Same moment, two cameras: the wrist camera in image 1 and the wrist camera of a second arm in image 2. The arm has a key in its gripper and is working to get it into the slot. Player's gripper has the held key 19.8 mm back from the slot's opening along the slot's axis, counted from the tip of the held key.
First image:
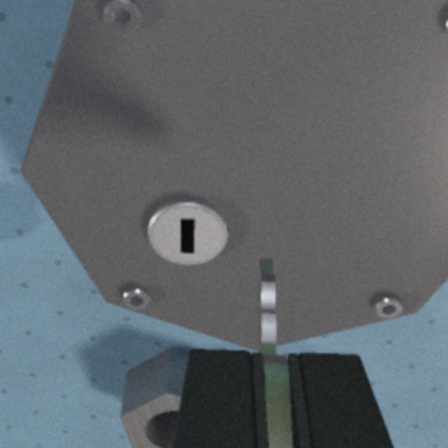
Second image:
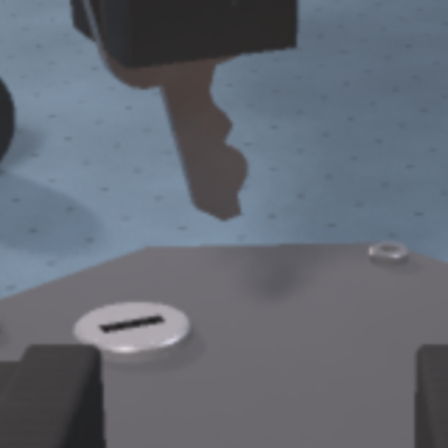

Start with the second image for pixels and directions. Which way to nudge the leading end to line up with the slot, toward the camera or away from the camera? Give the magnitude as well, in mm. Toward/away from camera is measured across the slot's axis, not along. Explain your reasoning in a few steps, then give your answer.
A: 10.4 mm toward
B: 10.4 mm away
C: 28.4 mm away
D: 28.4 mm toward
The second image: leading end at (230, 215), slot at (132, 324)
The first image: leading end at (265, 263), slot at (187, 236)
Let g be the gap along the axis, d the offset away from the second image's camera, and s the offset to the right in the second image
s ≈ 14.5 mm
In the second image it looks 13.8 mm out along the axis: 0.92 g + 0.4 d - 0.01 s = 13.8
In the first image it looks 14.0 mm across the axis (right is positive): -0.96 d + 0.28 s = 14.0
Solving: g = 19.7 mm, d = -10.4 mm
=> B

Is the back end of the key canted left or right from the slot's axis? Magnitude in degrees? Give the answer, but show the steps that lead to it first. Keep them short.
Leading end at (230, 215)
20 mm back along its center line: (191, 76)
If it were straight, that would be at (224, 69)
The difference has a component of 33.0 px left
At about 7.74 px/mm, that's 33.0 / 7.74 = 4.3 mm
Its back end leans asin(4.3 / 20) = 12° that way, so its leading end points right
=> 12° left

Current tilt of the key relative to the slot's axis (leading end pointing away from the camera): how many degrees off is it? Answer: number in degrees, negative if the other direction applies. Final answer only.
3

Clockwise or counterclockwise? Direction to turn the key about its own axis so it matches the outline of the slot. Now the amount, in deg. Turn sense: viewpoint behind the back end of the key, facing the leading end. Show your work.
Across its leading end, its midline runs from (221, 219) to (238, 212)
Matched to the slot, that would run from (221, 219) to (238, 212)
So it's rolled about 0°
=> 0°

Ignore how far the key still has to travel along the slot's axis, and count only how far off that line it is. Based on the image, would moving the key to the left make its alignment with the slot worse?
No
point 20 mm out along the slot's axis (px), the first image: (183, 304)
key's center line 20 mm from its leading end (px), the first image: (268, 369)
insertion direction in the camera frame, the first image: [0.04, -0.56, 0.83]
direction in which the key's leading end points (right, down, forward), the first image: [0.06, -0.72, 0.69]
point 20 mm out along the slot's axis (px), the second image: (123, 193)
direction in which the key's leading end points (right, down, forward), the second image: [0.22, 0.83, 0.51]
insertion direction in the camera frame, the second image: [0.01, 0.89, 0.46]
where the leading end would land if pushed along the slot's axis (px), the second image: (235, 349)
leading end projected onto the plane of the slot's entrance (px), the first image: (258, 198)

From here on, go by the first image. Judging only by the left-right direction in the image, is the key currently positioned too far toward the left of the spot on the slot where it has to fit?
No
